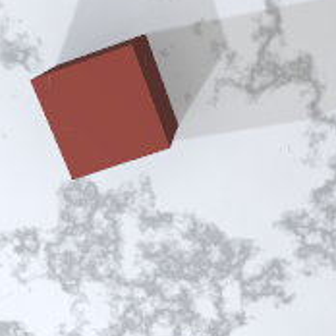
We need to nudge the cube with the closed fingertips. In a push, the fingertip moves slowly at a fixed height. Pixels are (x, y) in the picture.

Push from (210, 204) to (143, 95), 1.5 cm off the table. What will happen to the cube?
It slides, and turns counterclockwise by about 25° (seen from above).
